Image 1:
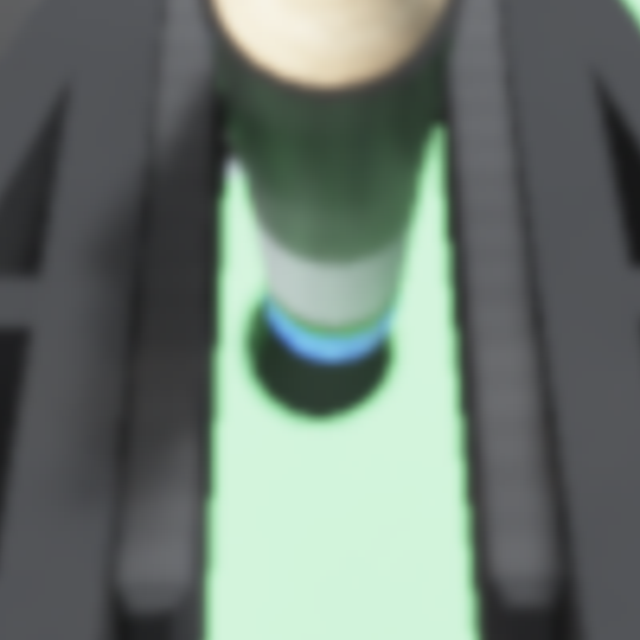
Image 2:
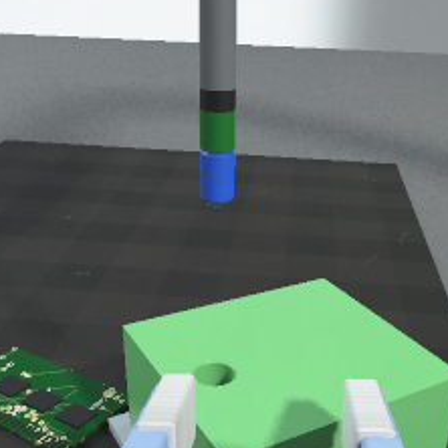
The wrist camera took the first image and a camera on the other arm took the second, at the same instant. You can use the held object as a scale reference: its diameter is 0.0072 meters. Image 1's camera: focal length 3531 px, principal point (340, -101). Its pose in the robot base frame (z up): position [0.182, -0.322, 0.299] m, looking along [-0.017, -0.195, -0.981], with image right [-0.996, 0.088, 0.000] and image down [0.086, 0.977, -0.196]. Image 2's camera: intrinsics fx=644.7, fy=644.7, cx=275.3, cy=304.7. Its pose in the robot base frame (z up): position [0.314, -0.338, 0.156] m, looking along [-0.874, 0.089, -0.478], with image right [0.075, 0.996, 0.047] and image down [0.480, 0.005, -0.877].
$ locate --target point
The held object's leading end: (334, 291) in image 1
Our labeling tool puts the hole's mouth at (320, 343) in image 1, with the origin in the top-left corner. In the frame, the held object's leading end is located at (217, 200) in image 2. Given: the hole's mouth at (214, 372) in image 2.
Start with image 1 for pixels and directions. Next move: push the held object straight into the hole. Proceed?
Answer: Yes. It's lined up and straight, so guide it straight in.
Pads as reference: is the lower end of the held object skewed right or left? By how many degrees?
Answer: 0.0°
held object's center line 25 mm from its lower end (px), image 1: (333, 245)
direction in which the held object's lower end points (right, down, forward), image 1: [0.00, 0.20, 0.98]
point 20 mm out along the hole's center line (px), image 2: (214, 301)
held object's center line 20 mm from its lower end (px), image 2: (217, 105)
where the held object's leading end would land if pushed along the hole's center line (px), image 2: (216, 370)
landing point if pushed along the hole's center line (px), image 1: (335, 349)
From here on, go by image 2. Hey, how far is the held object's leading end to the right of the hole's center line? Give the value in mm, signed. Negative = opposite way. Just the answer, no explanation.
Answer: +0.5
